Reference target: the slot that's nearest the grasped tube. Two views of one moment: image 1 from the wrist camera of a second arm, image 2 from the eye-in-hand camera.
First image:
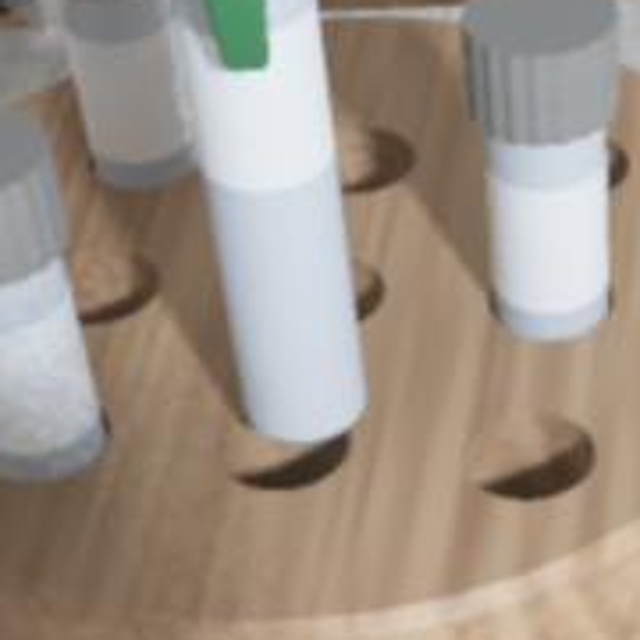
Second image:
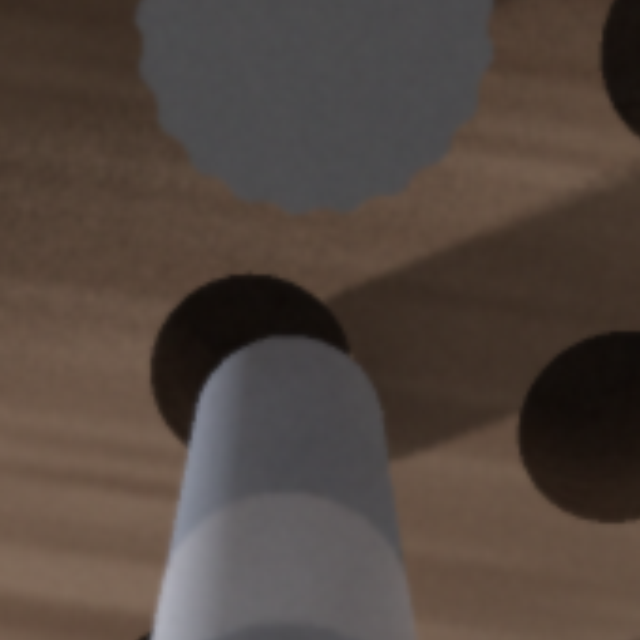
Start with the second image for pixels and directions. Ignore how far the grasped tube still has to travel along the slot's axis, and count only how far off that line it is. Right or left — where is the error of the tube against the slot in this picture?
Right

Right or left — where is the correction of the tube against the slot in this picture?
Left

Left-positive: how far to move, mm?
3.0 mm

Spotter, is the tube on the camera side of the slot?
No

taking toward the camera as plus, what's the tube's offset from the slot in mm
-2.7 mm
